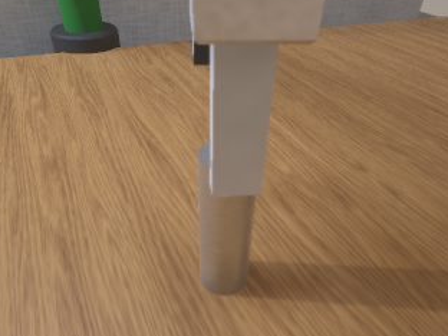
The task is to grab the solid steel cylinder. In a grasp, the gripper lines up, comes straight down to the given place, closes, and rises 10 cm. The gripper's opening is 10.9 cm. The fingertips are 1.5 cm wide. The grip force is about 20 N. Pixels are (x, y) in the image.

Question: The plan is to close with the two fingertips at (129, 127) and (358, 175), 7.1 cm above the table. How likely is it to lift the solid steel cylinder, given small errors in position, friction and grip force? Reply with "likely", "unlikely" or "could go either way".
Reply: could go either way
